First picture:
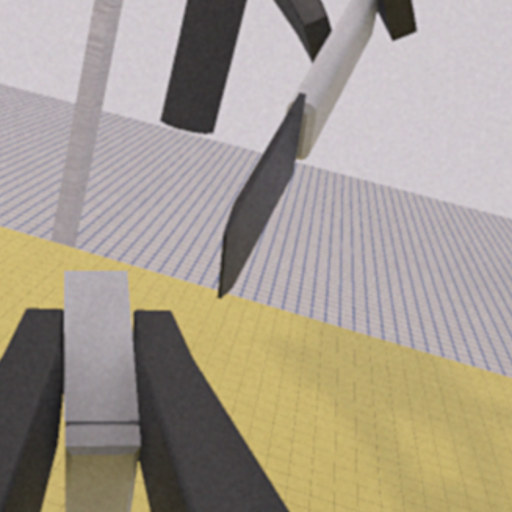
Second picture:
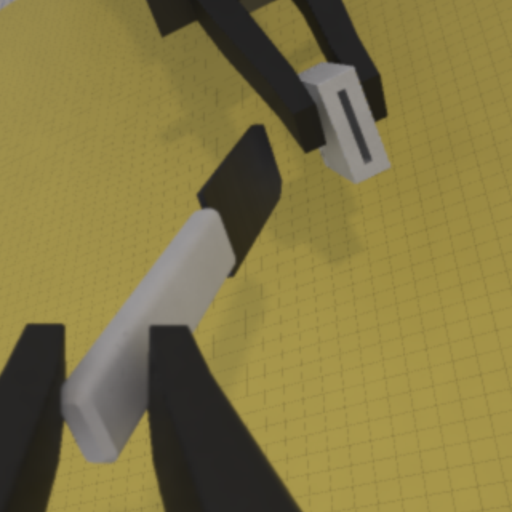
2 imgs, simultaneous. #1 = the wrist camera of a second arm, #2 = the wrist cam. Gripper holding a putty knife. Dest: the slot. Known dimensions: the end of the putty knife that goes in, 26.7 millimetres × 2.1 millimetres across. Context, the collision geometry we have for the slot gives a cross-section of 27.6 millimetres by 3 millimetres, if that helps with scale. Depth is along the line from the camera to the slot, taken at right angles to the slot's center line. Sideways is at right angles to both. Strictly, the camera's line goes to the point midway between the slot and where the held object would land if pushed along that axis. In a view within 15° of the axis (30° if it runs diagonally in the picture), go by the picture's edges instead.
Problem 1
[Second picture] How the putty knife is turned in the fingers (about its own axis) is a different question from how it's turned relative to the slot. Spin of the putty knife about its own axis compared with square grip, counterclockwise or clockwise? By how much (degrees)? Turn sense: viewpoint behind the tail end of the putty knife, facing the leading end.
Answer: counterclockwise, 26°
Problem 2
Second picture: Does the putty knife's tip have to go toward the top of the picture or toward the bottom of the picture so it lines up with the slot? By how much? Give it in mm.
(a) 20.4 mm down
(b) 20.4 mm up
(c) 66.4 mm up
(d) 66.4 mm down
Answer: b
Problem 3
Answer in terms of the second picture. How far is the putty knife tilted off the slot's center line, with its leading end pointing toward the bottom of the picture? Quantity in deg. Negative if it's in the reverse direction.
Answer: -23
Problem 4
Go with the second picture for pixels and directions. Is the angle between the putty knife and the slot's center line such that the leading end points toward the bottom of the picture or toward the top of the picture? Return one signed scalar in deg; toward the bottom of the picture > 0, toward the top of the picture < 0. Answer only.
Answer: -23
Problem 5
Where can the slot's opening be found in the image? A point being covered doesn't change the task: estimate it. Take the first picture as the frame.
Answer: (93, 325)
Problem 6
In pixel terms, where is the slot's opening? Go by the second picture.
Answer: (355, 127)
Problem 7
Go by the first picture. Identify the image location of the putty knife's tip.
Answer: (221, 267)
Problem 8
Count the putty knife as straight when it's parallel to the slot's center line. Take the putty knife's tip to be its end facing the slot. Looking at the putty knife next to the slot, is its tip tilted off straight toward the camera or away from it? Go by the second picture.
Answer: Its tip is tilted off away from the camera.
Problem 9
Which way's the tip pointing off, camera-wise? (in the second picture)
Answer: Away from the camera.
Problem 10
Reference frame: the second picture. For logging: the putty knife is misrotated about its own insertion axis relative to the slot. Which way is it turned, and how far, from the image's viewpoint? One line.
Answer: clockwise 5 degrees
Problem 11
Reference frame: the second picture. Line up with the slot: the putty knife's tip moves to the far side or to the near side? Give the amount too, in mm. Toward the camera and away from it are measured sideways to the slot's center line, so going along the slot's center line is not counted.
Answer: far side, 24.4 mm
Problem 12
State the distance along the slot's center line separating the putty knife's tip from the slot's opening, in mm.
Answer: 11.7 mm
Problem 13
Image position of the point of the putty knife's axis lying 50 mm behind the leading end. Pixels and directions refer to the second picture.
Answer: (228, 217)
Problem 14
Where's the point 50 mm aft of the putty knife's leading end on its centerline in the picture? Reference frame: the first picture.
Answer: (283, 157)
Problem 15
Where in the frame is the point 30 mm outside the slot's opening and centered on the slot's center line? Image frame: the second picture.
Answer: (382, 137)
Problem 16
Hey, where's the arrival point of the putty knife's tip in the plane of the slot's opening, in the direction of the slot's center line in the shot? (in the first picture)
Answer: (228, 304)
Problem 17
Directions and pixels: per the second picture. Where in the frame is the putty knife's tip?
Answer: (271, 153)
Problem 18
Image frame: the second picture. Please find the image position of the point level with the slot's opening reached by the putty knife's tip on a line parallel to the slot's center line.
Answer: (265, 148)
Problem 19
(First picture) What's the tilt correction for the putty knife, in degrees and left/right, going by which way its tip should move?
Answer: 27° right
